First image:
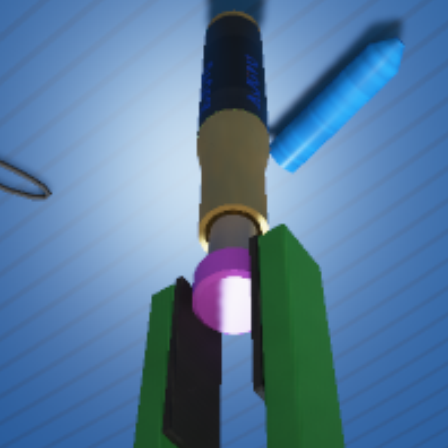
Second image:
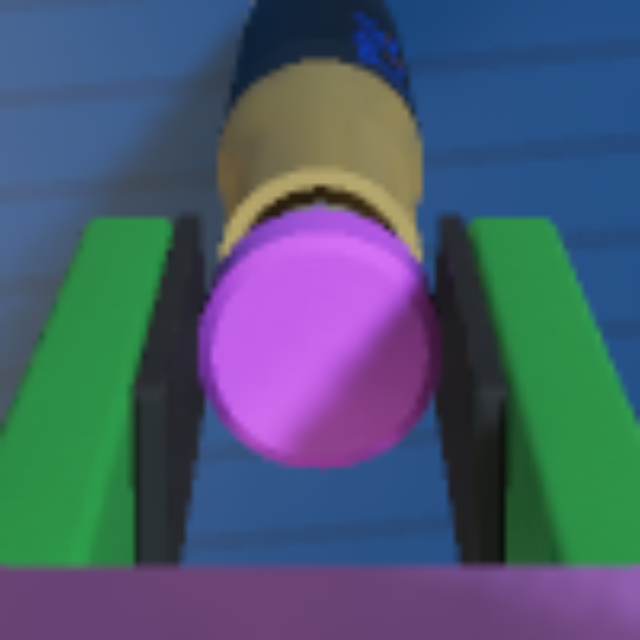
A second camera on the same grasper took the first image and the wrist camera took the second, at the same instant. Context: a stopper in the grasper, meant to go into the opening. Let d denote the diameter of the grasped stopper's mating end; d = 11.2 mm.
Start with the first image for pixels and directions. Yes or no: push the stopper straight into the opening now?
Yes. It's lined up and straight, so guide it straight in.
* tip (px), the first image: (233, 234)
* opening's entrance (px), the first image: (233, 233)
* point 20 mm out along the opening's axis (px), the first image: (233, 291)
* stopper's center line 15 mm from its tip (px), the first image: (233, 276)
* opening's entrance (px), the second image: (320, 268)
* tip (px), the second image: (320, 268)
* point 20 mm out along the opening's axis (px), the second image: (320, 338)
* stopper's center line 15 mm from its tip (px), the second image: (320, 319)
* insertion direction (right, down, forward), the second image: [0.00, -0.15, 0.99]
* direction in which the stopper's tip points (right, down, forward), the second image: [0.00, -0.15, 0.99]
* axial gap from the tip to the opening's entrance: 0.2 mm
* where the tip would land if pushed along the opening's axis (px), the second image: (320, 268)
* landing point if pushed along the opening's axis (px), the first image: (233, 233)
